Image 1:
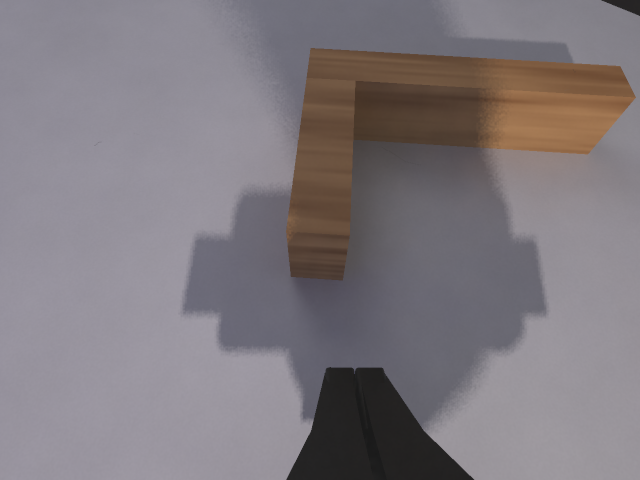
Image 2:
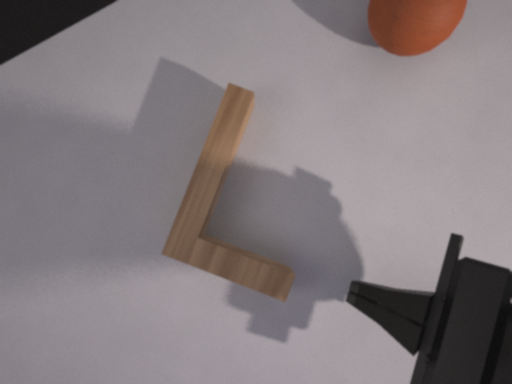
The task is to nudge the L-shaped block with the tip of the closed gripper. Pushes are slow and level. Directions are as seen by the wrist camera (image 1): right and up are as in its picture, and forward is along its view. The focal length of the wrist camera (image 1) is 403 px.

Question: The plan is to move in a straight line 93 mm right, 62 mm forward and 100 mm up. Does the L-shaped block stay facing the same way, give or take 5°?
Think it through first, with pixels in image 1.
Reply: The push goes from [353, 392] to [572, 83].
In image 1, it goes mostly up.
The center of mass is at [411, 127]. Projected to the push's height, it's at [415, 115].
The push's line passes right of the center of mass.
Pushing up, right of the center of mass, turns it counterclockwise.
Answer: No

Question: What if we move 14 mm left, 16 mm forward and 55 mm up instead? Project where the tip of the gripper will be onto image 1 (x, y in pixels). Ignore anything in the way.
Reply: [299, 179]

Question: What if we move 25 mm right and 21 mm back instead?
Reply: [490, 432]

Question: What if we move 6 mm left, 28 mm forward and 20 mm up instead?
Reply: [328, 295]
